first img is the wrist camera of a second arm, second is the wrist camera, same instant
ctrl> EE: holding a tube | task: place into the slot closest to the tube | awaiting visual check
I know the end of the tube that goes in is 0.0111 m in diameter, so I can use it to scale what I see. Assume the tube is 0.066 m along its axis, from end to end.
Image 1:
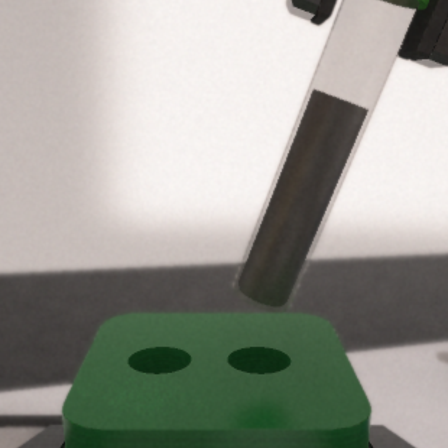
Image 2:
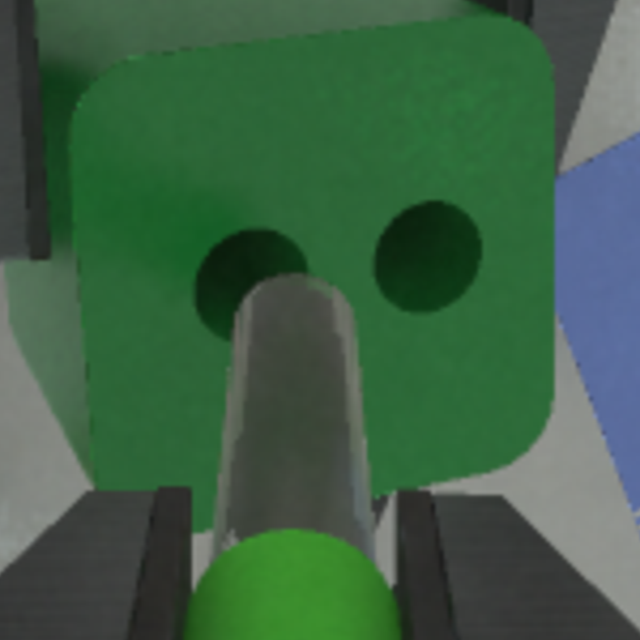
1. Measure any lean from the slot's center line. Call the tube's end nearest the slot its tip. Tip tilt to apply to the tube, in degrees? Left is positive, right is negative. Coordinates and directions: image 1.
-20°
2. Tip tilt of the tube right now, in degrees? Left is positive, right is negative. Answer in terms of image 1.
+20°
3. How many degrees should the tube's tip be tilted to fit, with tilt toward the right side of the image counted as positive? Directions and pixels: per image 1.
20°
